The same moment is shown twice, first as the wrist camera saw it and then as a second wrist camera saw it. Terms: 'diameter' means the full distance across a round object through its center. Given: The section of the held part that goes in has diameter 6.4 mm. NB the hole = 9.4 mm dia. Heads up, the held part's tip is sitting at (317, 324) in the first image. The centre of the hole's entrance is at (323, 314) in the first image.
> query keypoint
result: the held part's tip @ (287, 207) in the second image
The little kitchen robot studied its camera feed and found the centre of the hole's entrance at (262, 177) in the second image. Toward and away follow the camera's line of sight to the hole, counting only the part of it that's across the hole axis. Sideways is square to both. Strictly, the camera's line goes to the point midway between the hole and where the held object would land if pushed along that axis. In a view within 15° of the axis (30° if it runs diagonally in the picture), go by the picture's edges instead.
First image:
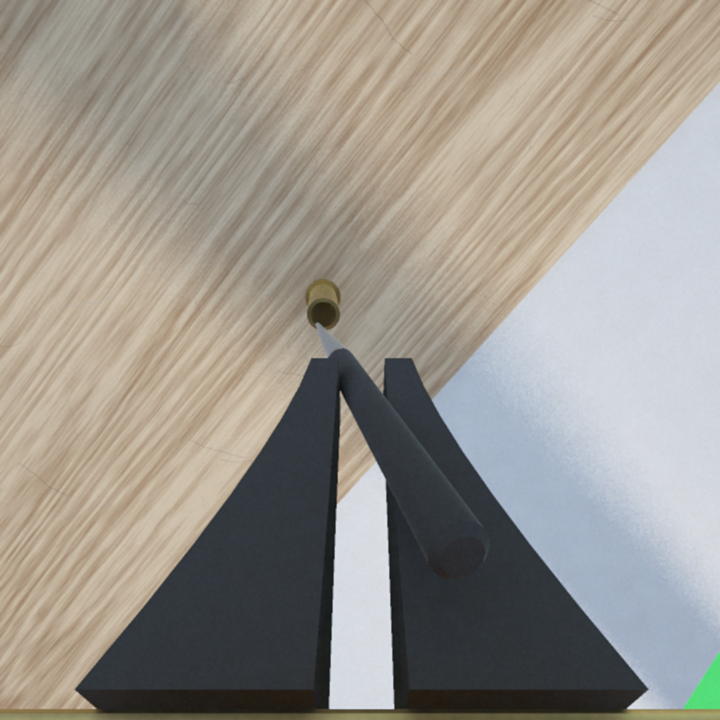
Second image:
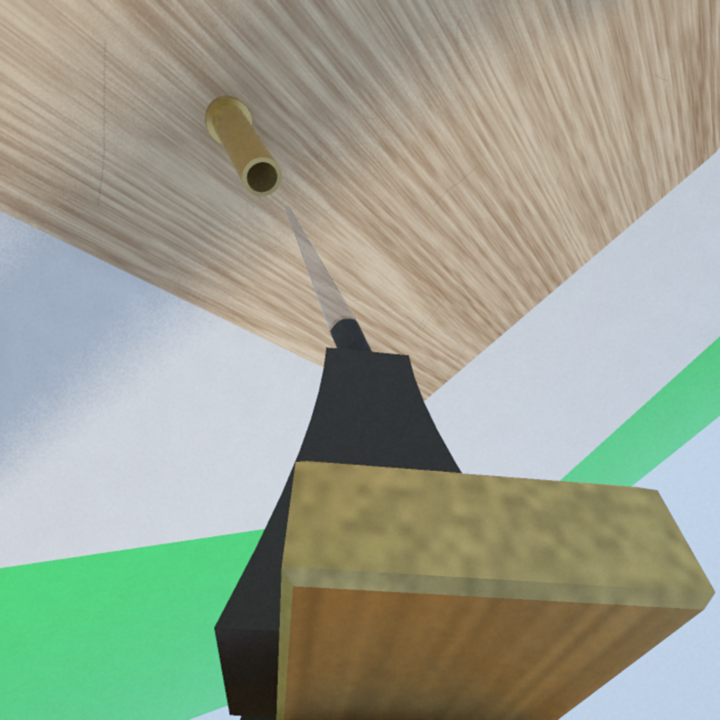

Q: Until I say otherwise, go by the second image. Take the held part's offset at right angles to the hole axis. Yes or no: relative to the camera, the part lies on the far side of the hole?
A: No
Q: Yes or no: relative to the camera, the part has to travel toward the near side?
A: No
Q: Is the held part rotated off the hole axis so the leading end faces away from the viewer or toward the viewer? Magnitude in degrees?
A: 6.2° toward
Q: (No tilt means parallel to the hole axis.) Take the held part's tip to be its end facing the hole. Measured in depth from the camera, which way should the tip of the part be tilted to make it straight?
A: Away from the camera
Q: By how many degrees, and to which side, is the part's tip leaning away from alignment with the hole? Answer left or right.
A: 4.2 degrees, right
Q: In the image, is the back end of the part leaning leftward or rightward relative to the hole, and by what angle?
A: Leftward, 4.2°
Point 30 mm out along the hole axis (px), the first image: (323, 331)
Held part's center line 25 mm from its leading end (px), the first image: (329, 342)
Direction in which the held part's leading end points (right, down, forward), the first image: [-0.21, -0.26, 0.94]
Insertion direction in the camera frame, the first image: [-0.08, -0.26, 0.96]
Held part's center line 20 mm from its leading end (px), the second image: (310, 256)
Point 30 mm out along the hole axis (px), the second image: (292, 228)
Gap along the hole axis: 22.5 mm
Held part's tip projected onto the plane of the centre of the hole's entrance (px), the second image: (265, 171)
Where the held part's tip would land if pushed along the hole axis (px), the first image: (318, 312)
